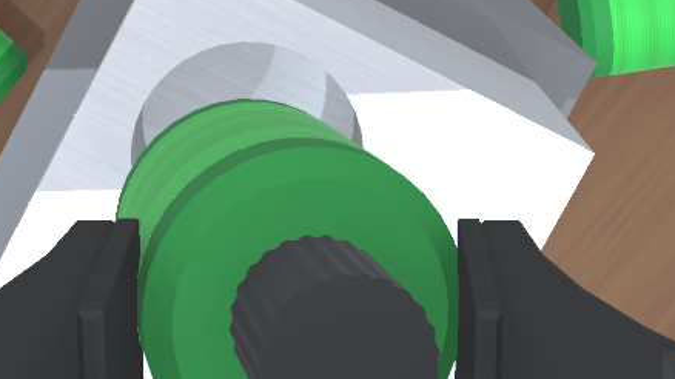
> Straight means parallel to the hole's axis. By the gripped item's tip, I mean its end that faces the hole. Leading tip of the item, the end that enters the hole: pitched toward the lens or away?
Away

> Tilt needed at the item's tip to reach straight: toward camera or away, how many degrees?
Toward, 7°

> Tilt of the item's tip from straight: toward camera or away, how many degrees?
Away, 7°

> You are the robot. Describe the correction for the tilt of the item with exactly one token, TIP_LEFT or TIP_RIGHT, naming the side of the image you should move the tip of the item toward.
TIP_RIGHT

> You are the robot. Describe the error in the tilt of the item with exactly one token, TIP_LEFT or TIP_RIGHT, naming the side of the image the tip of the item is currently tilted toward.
TIP_LEFT
